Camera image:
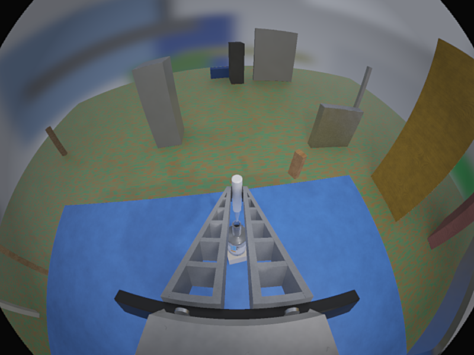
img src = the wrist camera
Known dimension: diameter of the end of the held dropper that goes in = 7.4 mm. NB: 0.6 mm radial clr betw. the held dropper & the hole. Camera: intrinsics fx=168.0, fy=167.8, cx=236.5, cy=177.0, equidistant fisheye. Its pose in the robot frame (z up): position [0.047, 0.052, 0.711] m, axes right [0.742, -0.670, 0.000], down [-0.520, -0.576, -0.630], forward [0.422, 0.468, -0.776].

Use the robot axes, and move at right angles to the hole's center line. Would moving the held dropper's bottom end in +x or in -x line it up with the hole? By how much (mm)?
-x, 0.6 mm

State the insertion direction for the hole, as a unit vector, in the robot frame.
[0.00, 0.00, -1.00]

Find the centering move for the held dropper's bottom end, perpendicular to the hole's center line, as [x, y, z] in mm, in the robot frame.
[-0.6, 0.0, 0.0]

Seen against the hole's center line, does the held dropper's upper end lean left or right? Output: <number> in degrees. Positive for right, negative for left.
0

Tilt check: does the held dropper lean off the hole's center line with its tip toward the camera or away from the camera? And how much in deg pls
0°
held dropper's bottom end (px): (236,221)
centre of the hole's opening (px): (236,224)
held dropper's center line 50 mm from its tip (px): (236,200)
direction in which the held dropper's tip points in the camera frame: [0.00, 0.63, 0.78]
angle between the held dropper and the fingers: 57°
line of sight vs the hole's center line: 23°

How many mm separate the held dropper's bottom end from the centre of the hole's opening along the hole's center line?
Hard to tell from this far: roughly 4 to 27 mm. A closer look would settle it.
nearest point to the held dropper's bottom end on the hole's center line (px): (236,221)
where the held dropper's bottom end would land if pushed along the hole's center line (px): (236,223)
